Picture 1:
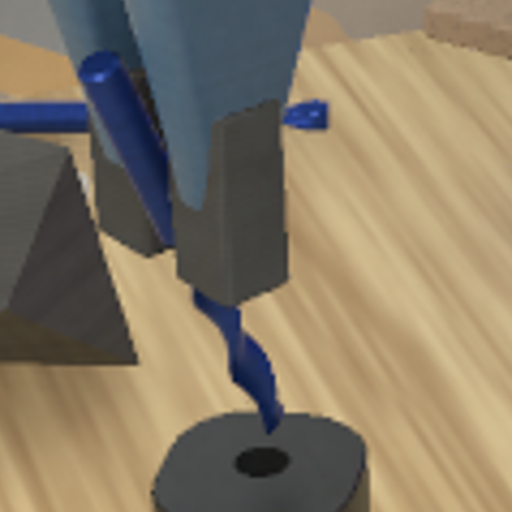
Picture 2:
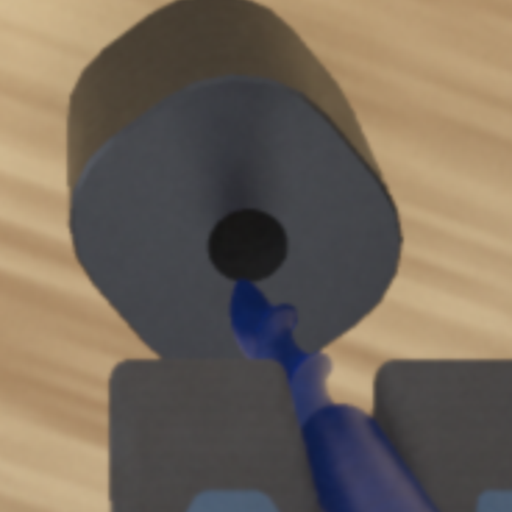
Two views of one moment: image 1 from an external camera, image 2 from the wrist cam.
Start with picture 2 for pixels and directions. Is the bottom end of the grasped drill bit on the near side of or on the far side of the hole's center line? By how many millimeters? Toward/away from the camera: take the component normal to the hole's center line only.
2 mm to the far side
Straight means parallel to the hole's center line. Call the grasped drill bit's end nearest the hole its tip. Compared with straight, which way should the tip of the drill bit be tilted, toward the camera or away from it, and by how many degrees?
Toward the camera, 20°
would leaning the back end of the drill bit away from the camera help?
yes
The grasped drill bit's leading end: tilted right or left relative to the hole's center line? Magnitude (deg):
5° left
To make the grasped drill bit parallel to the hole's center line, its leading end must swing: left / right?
right
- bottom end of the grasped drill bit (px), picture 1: (273, 418)
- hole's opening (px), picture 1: (262, 462)
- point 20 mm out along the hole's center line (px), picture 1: (253, 315)
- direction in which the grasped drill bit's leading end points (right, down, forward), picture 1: [0.25, 0.72, 0.64]
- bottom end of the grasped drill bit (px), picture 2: (256, 308)
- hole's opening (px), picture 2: (247, 246)
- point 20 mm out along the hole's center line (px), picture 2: (289, 417)
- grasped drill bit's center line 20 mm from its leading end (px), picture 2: (303, 387)
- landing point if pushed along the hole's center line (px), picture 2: (247, 268)
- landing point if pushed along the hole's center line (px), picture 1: (276, 455)
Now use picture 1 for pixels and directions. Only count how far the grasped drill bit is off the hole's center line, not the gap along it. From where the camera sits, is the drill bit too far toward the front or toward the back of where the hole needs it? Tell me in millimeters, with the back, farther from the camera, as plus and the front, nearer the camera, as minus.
+1 mm
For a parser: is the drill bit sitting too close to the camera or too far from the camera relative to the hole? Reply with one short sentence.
It is too far from the camera.
